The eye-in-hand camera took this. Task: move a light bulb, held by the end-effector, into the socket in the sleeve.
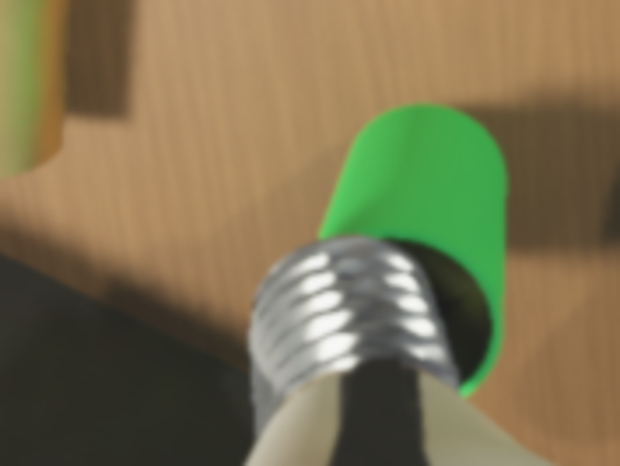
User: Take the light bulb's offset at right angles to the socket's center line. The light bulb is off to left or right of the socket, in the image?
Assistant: Left
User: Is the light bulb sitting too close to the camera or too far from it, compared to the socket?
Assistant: Too close
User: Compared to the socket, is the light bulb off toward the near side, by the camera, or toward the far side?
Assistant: Toward the near side, 2.8 mm.
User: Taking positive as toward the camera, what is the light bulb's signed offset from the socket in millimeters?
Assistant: +2.8 mm
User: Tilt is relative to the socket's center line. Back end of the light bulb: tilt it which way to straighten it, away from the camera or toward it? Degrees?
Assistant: Toward the camera, 3°
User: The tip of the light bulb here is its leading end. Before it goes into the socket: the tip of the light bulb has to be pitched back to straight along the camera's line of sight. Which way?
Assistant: Away from the lens
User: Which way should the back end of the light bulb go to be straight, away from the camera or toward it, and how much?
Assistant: Toward the camera, 3 degrees.
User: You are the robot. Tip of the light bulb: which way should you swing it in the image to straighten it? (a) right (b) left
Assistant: a
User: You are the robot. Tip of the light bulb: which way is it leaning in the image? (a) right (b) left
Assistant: b
